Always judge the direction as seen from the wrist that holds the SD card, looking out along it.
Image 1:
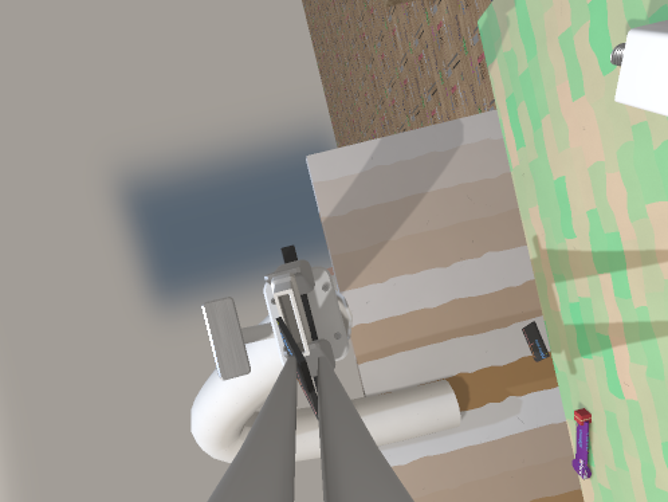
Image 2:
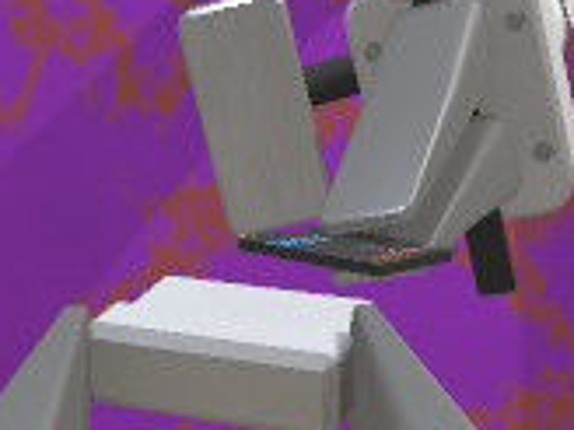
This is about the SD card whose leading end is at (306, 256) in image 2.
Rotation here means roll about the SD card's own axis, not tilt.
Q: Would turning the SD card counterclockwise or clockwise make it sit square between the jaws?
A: Clockwise

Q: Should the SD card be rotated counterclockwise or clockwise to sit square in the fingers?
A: Clockwise
